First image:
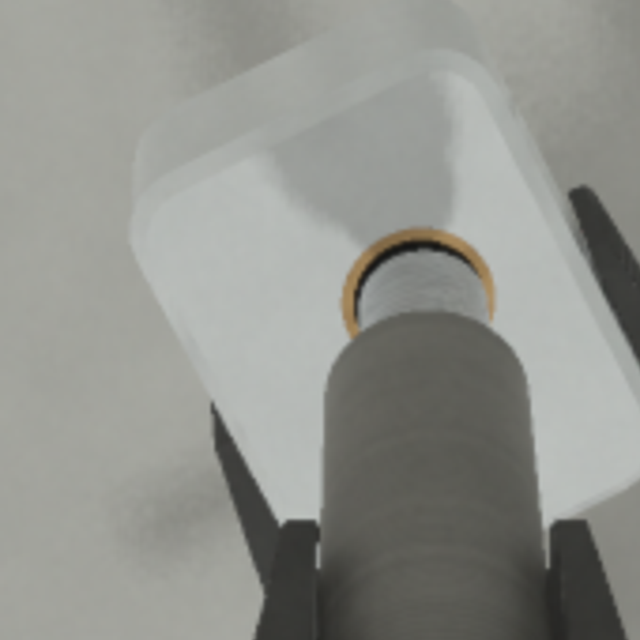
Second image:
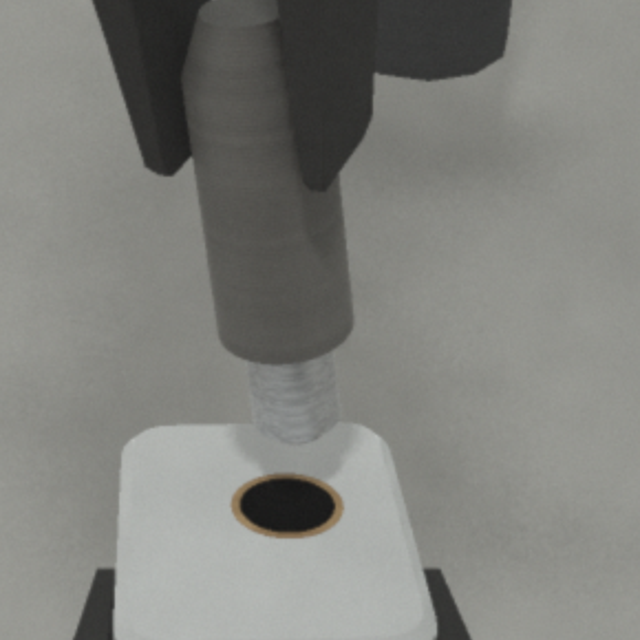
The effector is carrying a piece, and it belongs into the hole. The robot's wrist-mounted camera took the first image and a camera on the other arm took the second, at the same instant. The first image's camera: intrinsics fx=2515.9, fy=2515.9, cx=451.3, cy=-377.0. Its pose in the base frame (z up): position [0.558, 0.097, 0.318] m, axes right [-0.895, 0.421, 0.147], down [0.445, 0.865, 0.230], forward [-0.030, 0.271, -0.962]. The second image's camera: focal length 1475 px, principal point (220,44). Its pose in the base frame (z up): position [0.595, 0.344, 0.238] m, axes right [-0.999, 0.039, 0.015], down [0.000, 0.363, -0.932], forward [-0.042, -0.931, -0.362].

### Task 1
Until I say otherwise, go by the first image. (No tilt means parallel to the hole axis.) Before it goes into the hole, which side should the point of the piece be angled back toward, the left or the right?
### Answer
It should be angled back toward the left.

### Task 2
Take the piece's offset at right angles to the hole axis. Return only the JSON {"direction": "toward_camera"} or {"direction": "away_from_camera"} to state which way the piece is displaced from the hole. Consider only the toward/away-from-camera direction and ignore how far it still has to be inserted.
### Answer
{"direction": "toward_camera"}

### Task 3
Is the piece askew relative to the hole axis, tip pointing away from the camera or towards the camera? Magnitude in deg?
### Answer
Towards, 8°

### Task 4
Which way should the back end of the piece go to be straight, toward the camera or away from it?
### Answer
Toward the camera, by 8°.
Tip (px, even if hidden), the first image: (423,296)
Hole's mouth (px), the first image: (418,301)
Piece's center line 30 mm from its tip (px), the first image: (431,535)
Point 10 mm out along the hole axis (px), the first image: (429,353)
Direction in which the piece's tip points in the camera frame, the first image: [-0.03, -0.30, 0.95]
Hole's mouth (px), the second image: (287,505)
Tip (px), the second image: (298,424)
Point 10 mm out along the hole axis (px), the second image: (288,428)
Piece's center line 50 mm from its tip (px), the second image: (249,33)
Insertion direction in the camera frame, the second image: [0.00, 0.96, 0.28]
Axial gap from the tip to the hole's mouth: 8.2 mm
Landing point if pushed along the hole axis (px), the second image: (297,486)
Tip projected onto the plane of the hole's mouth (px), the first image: (415,255)

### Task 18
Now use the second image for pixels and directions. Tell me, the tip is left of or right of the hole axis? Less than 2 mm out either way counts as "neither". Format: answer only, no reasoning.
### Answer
neither

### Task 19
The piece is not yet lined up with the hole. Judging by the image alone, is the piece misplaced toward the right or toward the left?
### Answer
Toward the right

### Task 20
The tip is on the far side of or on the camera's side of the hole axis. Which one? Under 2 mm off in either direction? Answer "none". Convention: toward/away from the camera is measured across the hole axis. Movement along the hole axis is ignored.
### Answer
Far side
